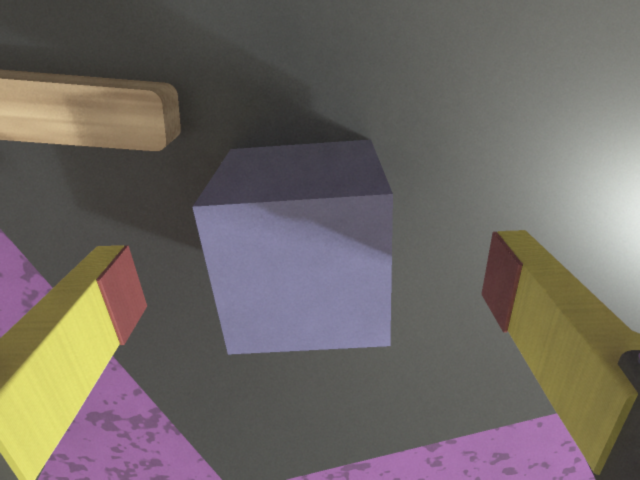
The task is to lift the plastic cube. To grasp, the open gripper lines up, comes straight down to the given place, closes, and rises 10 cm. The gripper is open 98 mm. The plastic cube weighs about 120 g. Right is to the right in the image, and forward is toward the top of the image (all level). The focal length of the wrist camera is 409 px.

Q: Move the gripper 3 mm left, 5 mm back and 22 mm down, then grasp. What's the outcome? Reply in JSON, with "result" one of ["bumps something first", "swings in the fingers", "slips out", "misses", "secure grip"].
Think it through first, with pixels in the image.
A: Open fingertips: [158, 252] and [451, 241]
Their height above the table: 27 mm
Way in: clear.
The fingers overlap it by 23 mm from their tips.
Width at the pads: 50 mm
Once gripped, the pads press on it head-on.
Weight: about 120 g
Center of mass: [304, 239], 2 mm horizontally from the middle of where it's gripped
The pads can hold that.
Answer: {"result": "secure grip"}
